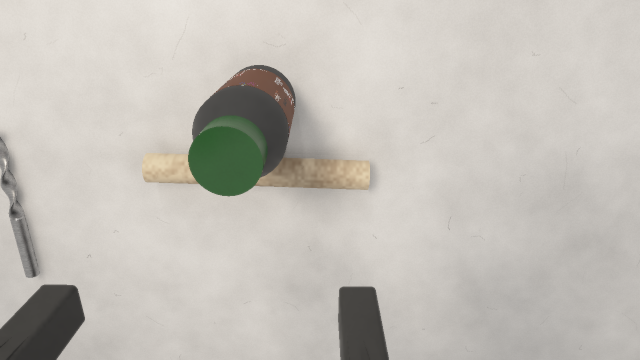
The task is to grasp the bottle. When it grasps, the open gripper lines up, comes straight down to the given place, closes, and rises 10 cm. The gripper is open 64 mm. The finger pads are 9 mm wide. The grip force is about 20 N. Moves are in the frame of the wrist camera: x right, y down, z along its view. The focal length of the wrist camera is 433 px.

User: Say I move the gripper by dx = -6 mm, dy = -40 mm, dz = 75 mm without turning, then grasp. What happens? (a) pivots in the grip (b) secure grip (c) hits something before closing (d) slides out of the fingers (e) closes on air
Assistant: b

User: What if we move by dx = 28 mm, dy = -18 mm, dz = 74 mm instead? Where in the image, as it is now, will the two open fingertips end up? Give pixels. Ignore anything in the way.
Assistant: (244, 211) and (396, 212)

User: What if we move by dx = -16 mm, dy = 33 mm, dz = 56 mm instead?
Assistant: (121, 347) and (290, 348)

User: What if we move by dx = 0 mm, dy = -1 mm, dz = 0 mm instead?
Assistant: (82, 300) and (338, 301)

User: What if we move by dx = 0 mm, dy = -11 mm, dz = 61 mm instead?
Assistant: (167, 229) and (331, 231)

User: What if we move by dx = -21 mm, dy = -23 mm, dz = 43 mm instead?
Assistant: (91, 201) and (274, 203)

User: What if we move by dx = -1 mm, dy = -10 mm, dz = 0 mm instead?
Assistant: (77, 263) and (333, 265)

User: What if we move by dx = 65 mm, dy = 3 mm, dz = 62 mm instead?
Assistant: (335, 266) and (497, 267)
